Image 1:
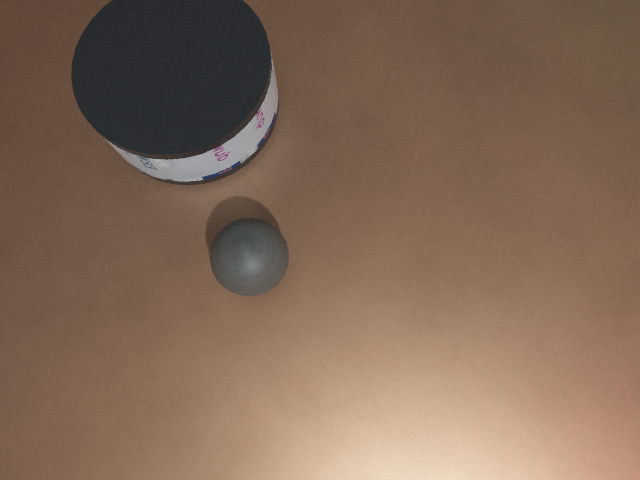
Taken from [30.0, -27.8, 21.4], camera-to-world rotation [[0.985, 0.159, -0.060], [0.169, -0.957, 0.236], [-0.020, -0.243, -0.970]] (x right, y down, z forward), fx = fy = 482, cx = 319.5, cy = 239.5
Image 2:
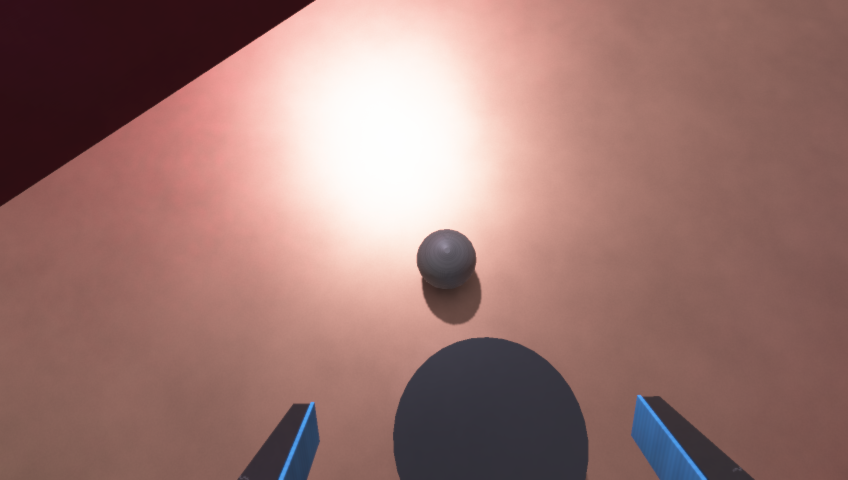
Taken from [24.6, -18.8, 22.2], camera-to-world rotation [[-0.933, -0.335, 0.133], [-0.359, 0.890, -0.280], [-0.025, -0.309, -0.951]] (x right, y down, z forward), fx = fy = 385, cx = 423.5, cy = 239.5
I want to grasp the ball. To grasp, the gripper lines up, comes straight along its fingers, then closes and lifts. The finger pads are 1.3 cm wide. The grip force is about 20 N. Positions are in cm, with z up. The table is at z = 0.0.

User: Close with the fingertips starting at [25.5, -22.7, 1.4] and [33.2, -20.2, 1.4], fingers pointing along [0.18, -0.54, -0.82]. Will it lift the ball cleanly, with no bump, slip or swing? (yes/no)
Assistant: no
